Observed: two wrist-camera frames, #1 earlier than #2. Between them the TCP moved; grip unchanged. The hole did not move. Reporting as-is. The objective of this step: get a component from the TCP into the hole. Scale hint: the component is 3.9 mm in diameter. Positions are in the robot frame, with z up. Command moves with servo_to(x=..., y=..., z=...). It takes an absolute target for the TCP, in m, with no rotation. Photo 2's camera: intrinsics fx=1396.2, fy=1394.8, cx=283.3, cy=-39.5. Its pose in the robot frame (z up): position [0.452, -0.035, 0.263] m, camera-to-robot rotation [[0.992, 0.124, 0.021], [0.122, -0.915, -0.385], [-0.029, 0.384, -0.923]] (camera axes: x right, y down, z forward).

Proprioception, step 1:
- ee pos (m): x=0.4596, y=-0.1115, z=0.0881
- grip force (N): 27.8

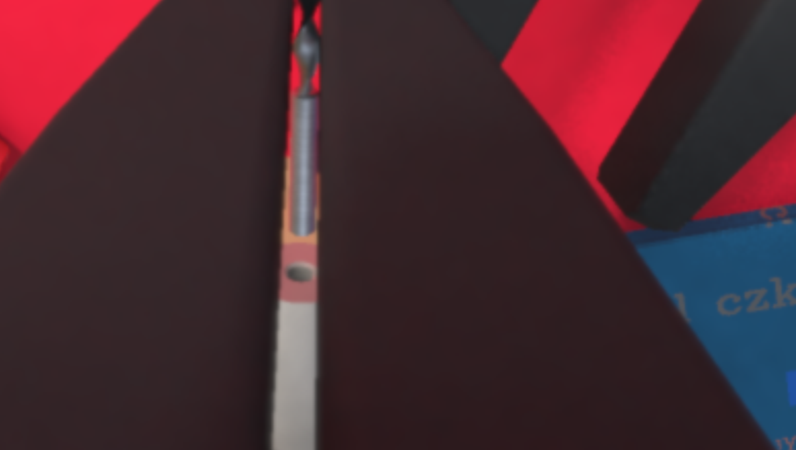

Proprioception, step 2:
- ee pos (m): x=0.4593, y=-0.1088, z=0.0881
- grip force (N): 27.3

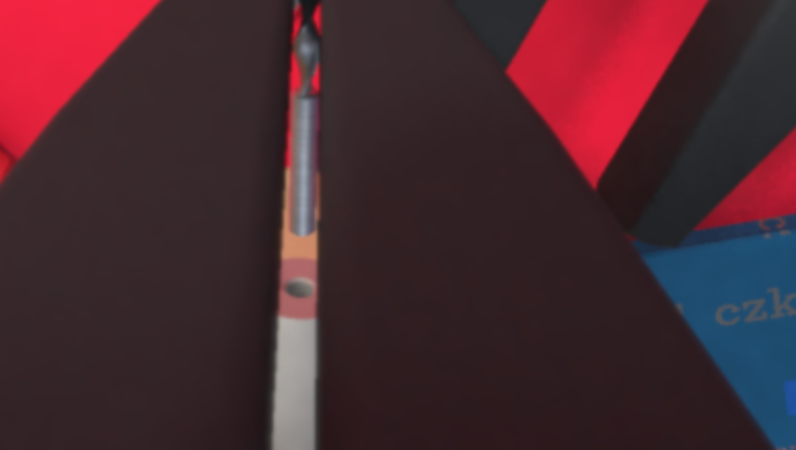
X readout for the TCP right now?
0.4593
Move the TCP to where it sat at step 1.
servo_to(x=0.4596, y=-0.1115, z=0.0881)
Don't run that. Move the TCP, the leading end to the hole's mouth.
servo_to(x=0.4603, y=-0.1186, z=0.0881)
